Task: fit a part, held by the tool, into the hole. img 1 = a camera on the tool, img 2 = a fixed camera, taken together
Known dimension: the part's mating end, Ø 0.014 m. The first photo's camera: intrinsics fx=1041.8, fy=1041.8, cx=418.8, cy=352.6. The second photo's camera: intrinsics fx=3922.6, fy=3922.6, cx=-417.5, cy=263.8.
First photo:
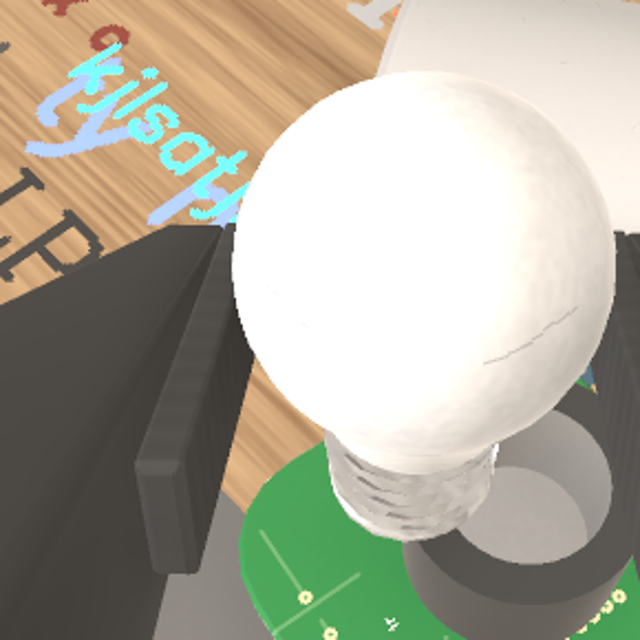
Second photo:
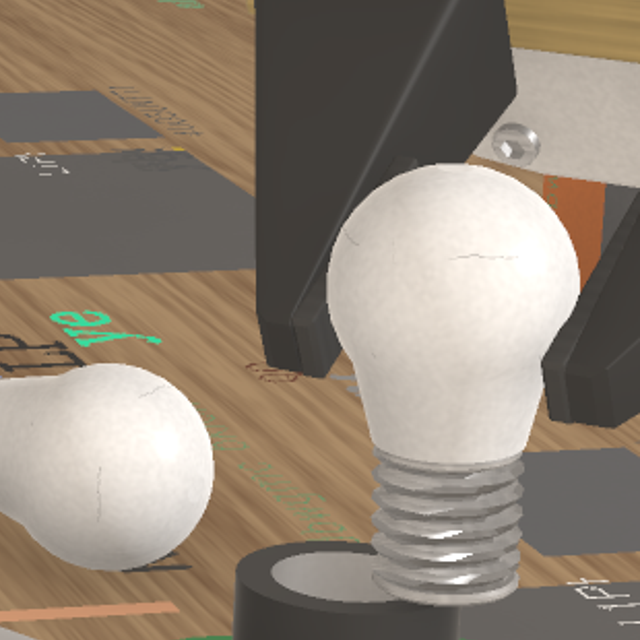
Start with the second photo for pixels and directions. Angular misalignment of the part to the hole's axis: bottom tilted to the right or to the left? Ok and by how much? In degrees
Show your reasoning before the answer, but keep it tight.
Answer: Bottom at (444, 583)
30 mm back along its center line: (452, 273)
If it were straight, that would be at (465, 273)
The difference has a component of 12.6 px to the left
At about 11.18 px/mm, that's 12.6 / 11.18 = 1.1 mm
Its top leans asin(1.1 / 30) = 2° that way, so its bottom points to the right
Answer: 2 deg right
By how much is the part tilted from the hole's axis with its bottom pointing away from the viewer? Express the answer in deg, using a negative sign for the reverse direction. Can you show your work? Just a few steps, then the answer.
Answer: If it were straight, the part would be seen about 71° from end-on
It's seen about 71° from end-on
Its top leans 71 - 71 = 0°
Answer: 0
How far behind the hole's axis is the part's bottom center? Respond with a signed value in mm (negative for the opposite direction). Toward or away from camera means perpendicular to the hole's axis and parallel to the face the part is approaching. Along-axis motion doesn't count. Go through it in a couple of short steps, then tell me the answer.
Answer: The second photo: bottom at (444, 583), hole at (348, 576)
The first photo: bottom at (410, 466), hole at (526, 481)
Let g be the gap along the axis, d the offset away from the second photo's camera, and s the offset to the right in the second photo
s ≈ 8.9 mm
In the second photo it looks 0.0 mm out along the axis: 0.95 g + 0.32 d = 0.0
In the first photo it looks -1.3 mm out along the axis: 0.39 g - 0.73 d - 0.56 s = -1.3
Solving: g = 1.4 mm, d = -4.3 mm
Answer: -4.3
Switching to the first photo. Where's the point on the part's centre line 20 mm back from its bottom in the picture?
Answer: (418, 342)
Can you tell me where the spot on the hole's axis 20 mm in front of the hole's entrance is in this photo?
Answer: (554, 368)
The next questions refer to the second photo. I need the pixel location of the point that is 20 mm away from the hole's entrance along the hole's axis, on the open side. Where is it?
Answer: (360, 374)
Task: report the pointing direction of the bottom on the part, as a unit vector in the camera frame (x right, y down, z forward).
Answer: [0.03, 0.97, 0.26]
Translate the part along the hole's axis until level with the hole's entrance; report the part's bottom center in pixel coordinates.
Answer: (443, 598)
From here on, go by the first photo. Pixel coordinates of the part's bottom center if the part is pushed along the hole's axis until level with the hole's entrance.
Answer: (410, 473)
